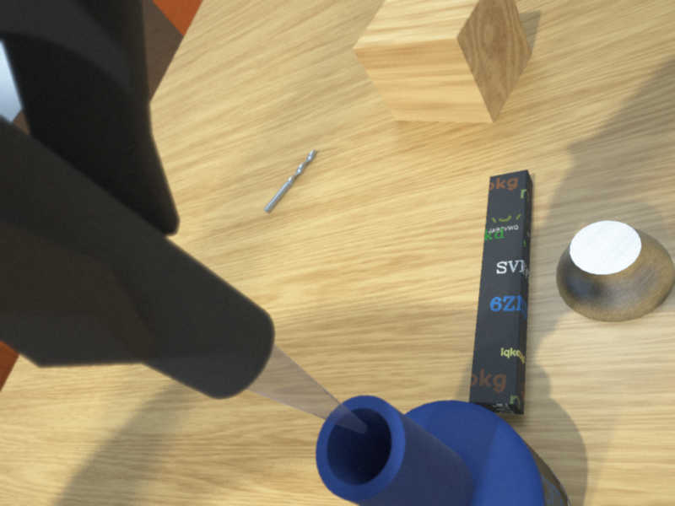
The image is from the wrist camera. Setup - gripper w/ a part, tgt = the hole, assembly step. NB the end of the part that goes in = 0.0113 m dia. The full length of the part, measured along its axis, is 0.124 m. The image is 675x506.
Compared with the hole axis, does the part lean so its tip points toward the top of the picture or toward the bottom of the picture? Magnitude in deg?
0°
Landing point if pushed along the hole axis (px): (367, 431)
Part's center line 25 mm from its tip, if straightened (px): (308, 395)
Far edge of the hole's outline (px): (332, 429)
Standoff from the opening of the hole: 2.5 mm

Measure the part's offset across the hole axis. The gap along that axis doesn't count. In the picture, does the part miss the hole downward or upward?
It misses upward in the picture.
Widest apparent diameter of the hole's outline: 79 px
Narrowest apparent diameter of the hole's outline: 64 px

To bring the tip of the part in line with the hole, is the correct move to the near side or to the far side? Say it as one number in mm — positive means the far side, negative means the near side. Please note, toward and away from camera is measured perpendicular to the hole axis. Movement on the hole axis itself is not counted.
0.8

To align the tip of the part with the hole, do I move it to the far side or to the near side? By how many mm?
0.8 mm to the far side
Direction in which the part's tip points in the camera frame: [0.51, 0.53, 0.67]
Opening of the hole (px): (358, 445)
